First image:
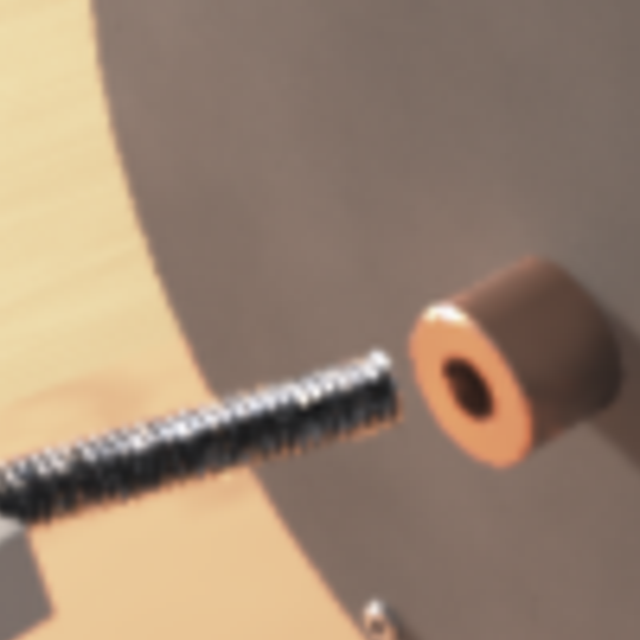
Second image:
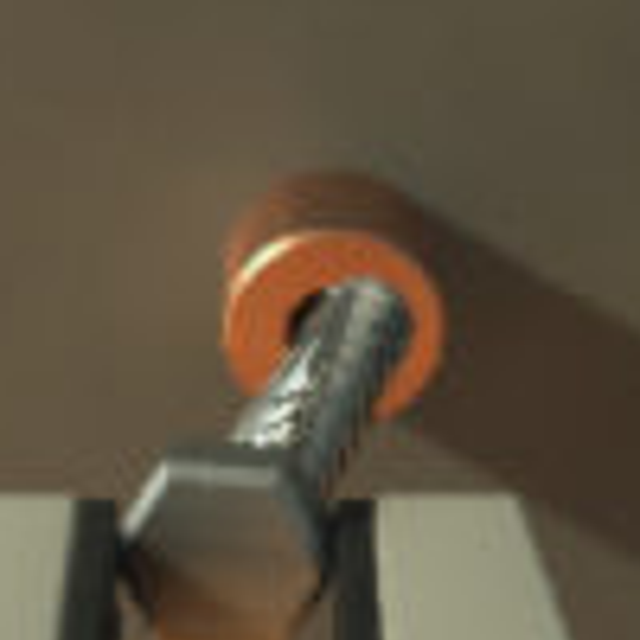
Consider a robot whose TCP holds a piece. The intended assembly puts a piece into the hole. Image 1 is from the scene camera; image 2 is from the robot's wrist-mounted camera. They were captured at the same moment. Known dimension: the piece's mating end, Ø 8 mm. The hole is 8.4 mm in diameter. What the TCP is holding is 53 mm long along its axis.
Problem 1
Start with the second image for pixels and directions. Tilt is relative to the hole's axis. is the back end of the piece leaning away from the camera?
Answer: no
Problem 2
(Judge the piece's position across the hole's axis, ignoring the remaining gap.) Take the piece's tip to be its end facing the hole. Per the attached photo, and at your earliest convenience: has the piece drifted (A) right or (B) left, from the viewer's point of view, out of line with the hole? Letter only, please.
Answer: A
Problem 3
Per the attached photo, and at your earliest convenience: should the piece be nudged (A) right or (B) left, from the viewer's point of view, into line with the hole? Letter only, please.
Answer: B
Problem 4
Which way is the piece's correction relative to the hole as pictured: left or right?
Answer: Left
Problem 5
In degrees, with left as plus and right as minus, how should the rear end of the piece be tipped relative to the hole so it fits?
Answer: -11.2°
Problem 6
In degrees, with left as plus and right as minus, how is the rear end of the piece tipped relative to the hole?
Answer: +11.2°
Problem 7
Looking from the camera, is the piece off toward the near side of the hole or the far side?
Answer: Near side
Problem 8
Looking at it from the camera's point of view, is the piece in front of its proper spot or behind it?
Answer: front
